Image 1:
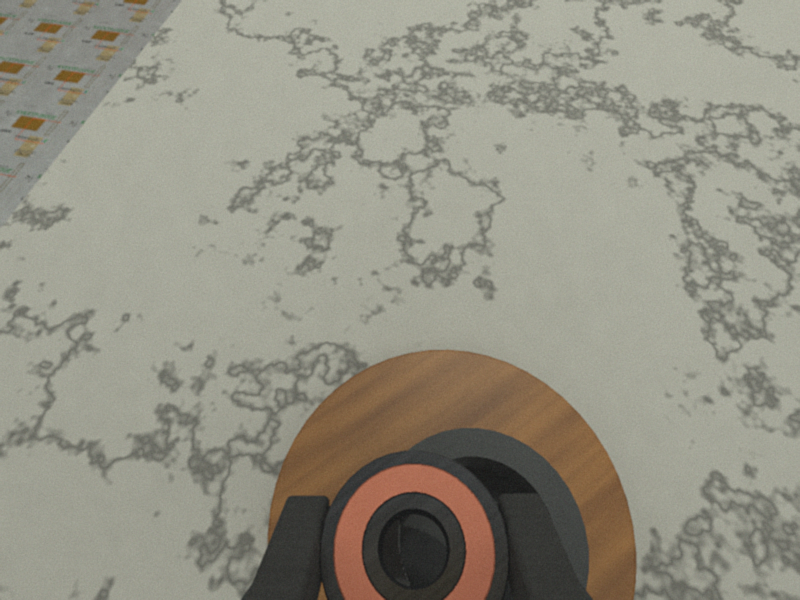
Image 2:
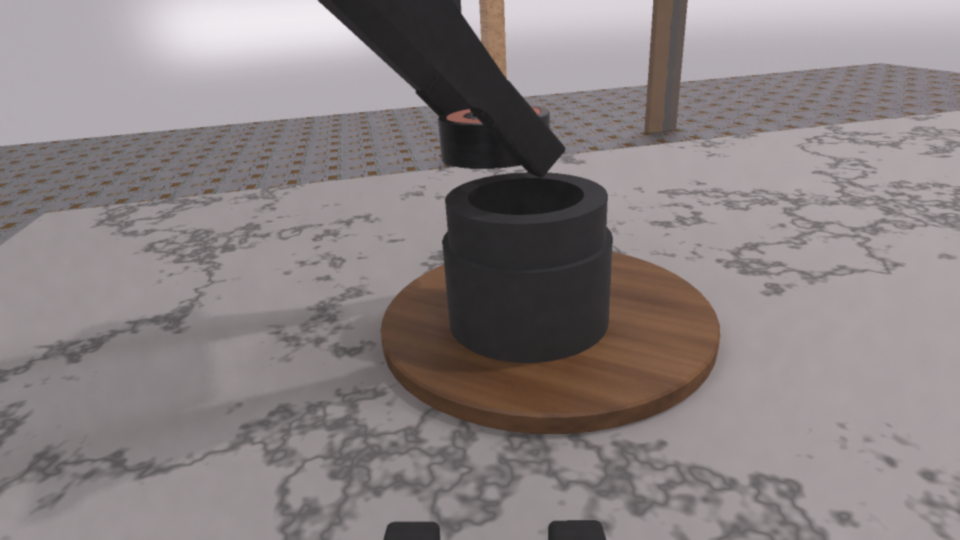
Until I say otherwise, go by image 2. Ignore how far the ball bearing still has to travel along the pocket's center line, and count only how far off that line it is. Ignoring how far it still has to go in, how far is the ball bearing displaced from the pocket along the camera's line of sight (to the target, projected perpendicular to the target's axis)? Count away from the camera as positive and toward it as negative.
+11.1 mm

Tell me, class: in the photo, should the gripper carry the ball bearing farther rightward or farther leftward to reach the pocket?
It should carry it farther rightward.

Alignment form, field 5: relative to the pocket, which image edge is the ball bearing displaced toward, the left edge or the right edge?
Left edge
